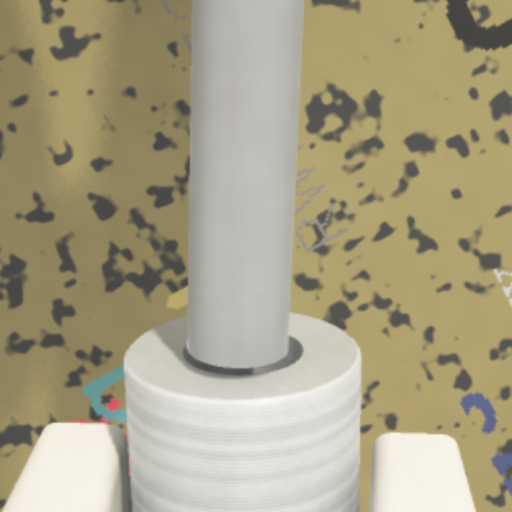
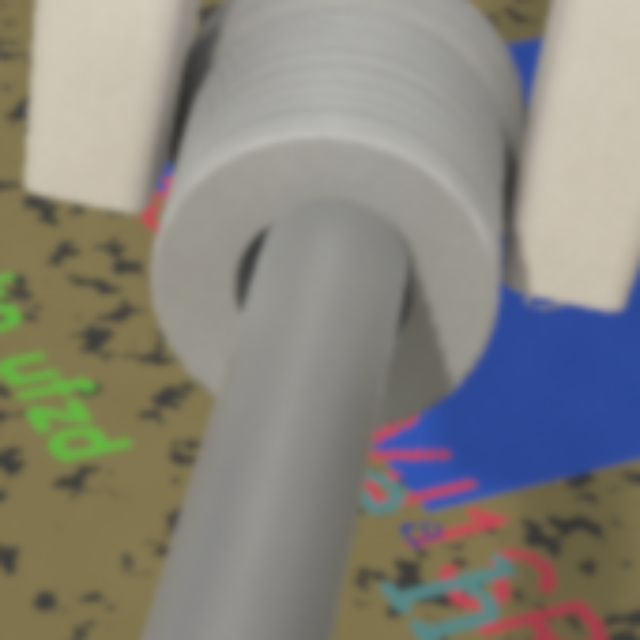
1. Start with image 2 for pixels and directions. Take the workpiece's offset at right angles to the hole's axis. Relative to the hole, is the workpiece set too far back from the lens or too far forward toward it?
Too far forward toward the lens, 3 mm.

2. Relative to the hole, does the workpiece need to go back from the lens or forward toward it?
Back from the lens, 3 mm.

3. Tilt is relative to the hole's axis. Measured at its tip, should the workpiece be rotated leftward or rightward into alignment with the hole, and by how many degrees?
Leftward, 3°

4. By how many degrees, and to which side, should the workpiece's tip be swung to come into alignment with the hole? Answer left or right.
3 degrees, left

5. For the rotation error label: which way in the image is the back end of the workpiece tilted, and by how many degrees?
Left, 3°
